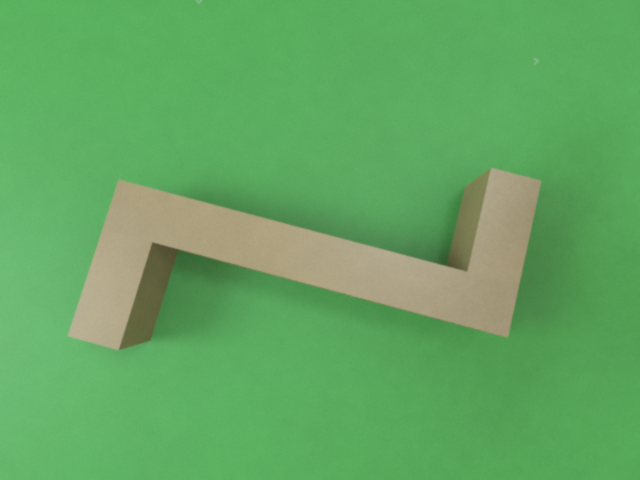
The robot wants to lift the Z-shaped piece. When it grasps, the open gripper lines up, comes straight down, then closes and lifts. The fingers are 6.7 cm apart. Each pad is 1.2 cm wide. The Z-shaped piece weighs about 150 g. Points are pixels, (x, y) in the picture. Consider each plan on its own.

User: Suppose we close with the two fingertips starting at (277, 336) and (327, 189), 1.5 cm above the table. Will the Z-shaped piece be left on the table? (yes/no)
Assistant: no

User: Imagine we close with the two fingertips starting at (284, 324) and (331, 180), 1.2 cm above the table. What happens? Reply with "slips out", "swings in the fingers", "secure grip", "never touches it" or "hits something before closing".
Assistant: secure grip

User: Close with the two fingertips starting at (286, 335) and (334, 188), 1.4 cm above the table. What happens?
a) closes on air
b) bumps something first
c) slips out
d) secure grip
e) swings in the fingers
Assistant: d

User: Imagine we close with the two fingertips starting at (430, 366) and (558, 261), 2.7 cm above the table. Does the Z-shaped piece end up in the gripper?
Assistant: No

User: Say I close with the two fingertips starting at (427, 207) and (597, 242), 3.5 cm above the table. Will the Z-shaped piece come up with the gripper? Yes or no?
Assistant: No

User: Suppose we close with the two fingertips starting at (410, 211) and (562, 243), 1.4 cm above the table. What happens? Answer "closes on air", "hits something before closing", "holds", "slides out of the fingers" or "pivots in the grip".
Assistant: holds
